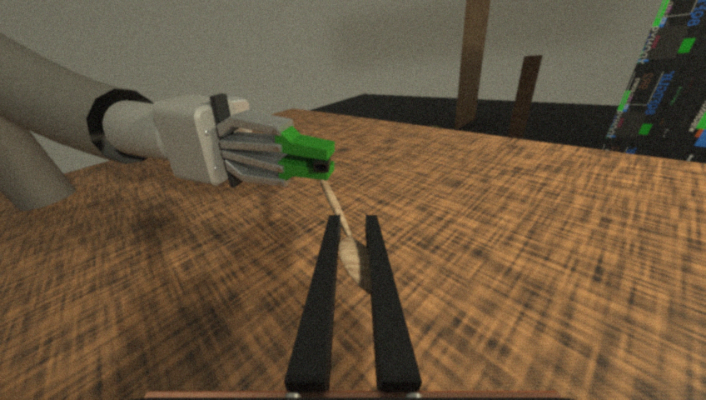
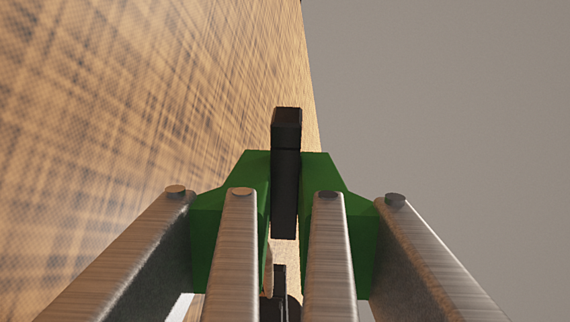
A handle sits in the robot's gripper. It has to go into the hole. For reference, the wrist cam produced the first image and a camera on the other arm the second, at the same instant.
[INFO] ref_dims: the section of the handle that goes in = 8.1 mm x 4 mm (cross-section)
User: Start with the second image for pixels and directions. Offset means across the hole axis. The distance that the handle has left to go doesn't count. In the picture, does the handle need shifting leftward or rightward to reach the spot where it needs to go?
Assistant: It needs shifting rightward.
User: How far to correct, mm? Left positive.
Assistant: -6.9 mm
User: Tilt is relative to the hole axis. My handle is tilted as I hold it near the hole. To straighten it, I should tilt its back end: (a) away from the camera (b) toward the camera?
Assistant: b
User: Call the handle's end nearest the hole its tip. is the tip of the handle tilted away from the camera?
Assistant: no
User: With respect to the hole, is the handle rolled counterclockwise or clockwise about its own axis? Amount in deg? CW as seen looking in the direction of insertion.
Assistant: clockwise, 30 degrees
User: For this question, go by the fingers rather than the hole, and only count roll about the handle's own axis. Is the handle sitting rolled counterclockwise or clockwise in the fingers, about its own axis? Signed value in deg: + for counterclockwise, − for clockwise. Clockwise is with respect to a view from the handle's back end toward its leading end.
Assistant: -32
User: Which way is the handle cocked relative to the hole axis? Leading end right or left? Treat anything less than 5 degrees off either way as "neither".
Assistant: neither
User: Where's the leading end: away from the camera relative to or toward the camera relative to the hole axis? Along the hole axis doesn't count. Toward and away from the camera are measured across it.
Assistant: away
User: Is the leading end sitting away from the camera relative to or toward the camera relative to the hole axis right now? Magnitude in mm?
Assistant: away, 3.3 mm
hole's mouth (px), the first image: [321, 167]
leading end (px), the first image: [323, 181]
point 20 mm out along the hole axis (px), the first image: [318, 178]
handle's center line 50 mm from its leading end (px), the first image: [340, 216]
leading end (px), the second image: [265, 242]
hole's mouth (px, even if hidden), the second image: [284, 227]
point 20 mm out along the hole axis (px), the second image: [283, 266]
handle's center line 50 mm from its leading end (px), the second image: [268, 289]
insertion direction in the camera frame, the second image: [0.02, -0.85, -0.53]
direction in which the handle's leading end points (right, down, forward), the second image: [0.02, -0.63, -0.78]
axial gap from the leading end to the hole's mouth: 10.9 mm
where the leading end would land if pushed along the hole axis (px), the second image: [264, 221]
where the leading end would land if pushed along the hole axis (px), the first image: [324, 175]
